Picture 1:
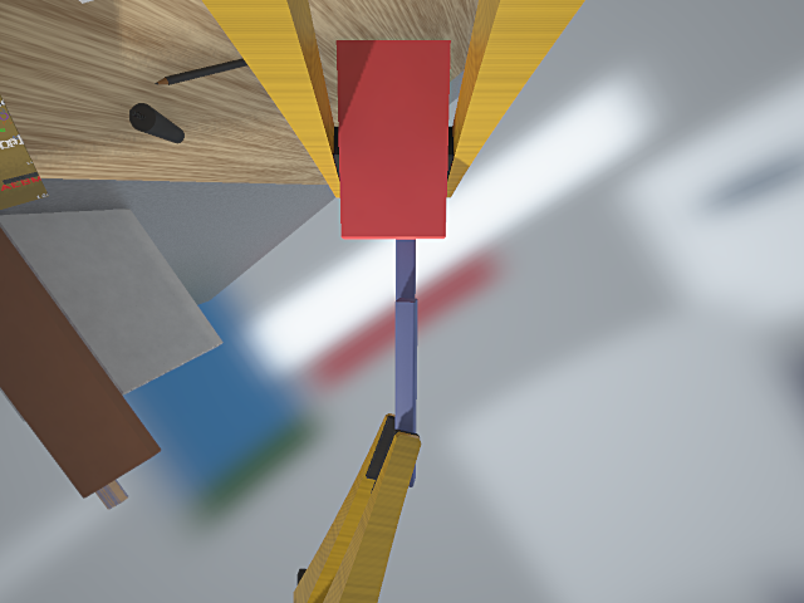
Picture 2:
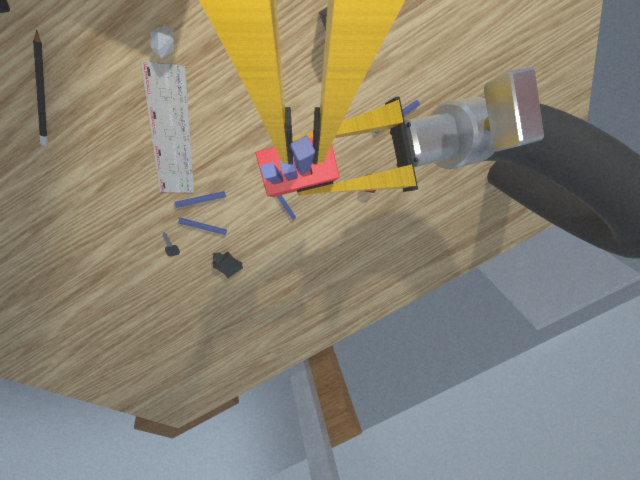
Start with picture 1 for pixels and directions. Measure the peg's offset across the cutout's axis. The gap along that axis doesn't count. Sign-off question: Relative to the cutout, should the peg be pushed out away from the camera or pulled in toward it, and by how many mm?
In toward the camera, 2.6 mm
